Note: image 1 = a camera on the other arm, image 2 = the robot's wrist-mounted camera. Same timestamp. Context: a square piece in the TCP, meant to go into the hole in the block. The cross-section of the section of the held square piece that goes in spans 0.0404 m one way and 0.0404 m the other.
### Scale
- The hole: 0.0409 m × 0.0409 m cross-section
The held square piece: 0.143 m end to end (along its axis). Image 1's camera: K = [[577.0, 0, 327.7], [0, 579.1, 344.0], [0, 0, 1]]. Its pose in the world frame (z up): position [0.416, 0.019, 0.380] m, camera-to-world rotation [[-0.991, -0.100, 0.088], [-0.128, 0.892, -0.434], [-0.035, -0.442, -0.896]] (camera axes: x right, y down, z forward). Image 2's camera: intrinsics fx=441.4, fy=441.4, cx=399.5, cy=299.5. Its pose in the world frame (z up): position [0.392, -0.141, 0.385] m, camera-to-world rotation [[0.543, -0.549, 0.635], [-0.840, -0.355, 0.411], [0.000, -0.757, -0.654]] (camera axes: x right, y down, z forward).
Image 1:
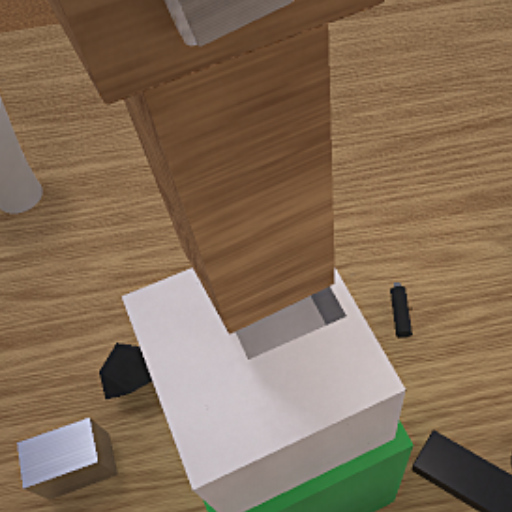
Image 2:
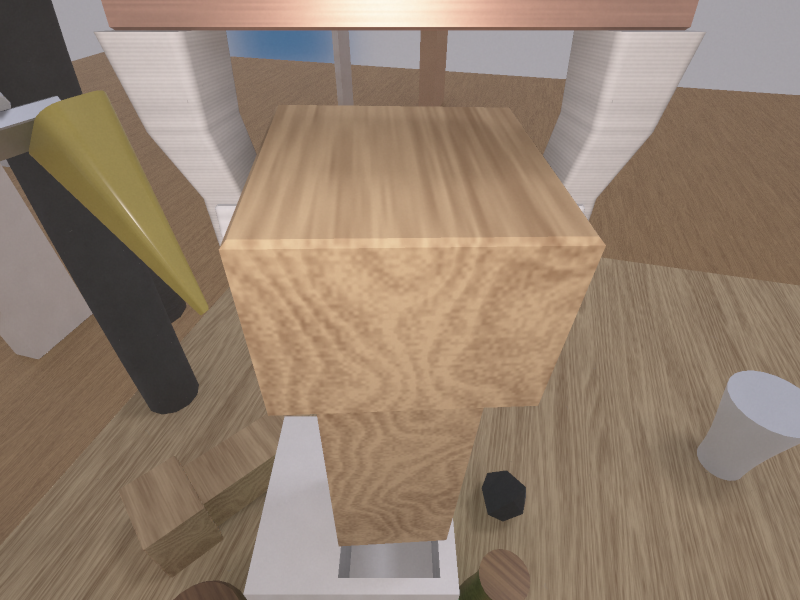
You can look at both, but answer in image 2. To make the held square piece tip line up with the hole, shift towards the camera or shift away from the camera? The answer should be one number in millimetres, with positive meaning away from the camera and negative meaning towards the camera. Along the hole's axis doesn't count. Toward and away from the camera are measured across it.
-5
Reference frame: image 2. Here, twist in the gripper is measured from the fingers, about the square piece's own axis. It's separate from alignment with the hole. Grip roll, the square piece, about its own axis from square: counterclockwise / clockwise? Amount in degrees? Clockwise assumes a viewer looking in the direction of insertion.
4 deg counterclockwise
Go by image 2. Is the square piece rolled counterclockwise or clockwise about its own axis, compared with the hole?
counterclockwise
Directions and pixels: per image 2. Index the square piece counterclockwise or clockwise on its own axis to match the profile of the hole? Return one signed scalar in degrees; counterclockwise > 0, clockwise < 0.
-4
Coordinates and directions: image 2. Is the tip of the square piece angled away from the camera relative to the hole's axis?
yes
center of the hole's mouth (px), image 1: [276, 295]
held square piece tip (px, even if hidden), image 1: [257, 268]
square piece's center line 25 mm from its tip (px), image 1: [247, 221]
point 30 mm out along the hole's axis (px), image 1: [266, 250]
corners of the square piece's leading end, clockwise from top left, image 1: [188, 253], [281, 212], [330, 284], [231, 332]
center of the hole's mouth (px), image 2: [390, 524]
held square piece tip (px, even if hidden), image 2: [390, 491]
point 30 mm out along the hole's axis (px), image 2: [388, 492]
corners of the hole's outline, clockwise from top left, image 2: [347, 479], [434, 479], [440, 578], [337, 578]
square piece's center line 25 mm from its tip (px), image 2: [391, 461]
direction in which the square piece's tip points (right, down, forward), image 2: [-0.03, 0.74, 0.67]
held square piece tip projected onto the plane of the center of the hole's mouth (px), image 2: [390, 514]
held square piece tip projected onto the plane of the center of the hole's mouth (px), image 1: [265, 299]
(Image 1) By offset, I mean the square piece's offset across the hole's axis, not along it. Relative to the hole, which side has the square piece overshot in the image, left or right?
Left
